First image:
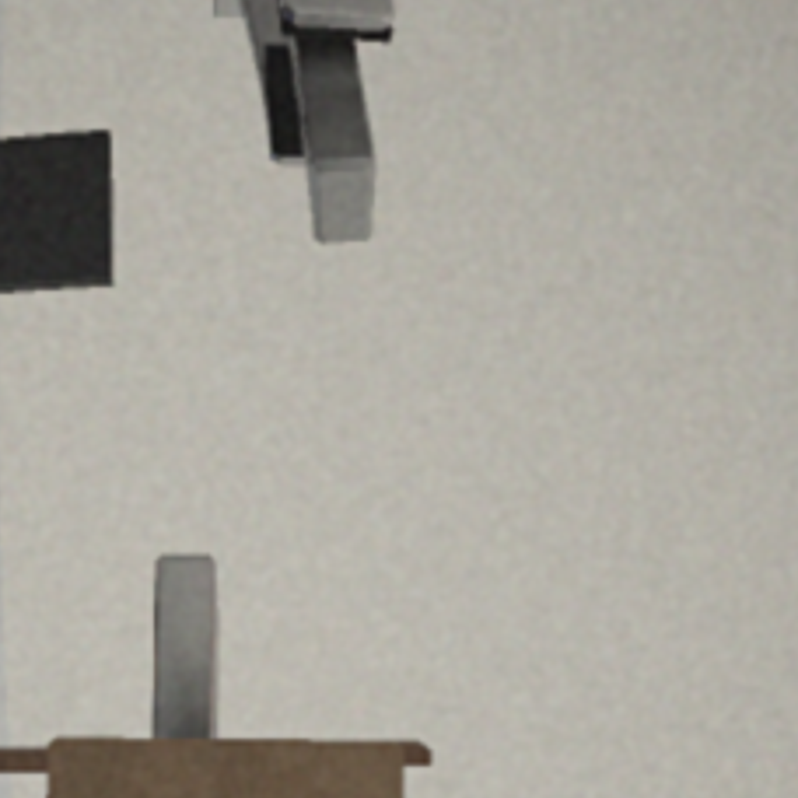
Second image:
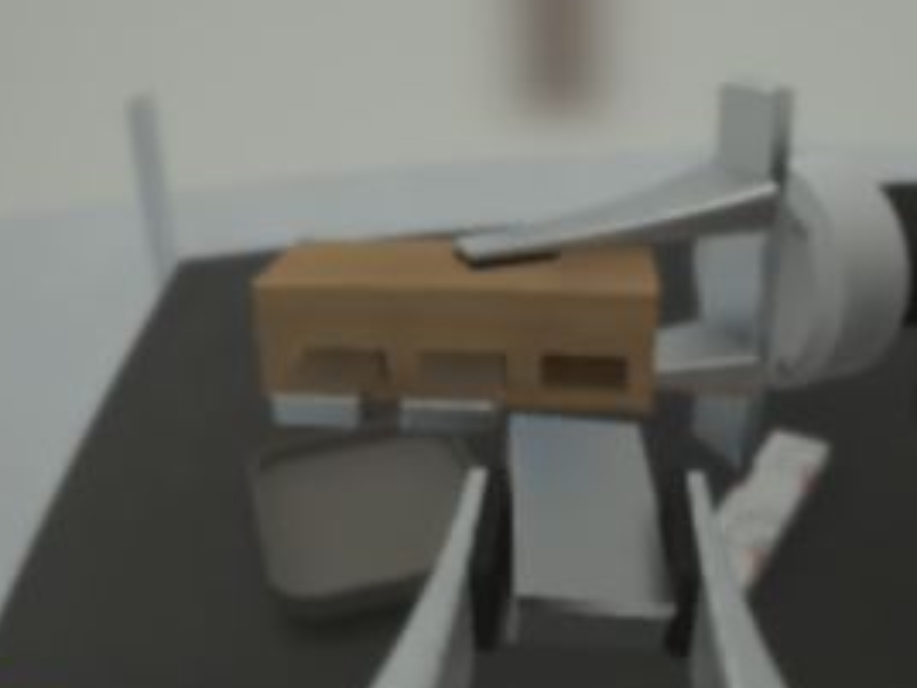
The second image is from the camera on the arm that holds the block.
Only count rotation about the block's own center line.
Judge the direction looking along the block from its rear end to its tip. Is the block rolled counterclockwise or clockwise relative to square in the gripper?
Clockwise

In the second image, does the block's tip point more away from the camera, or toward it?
Away
